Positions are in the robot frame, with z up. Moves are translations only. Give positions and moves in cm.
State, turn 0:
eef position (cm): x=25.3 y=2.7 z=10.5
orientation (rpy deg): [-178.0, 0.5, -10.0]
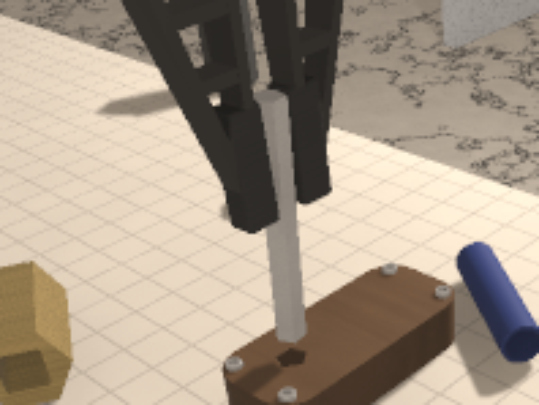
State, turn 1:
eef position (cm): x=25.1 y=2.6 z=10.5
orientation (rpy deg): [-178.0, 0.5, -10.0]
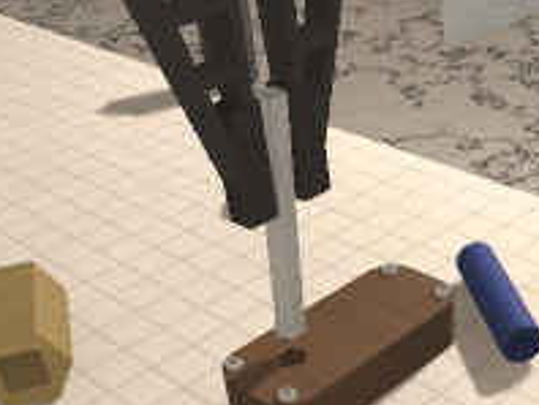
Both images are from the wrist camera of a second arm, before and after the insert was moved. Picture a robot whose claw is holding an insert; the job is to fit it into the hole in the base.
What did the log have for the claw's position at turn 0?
x=25.3 y=2.7 z=10.5
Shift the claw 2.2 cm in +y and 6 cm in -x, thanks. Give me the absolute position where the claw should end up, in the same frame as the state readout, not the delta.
x=19.1 y=4.8 z=10.5
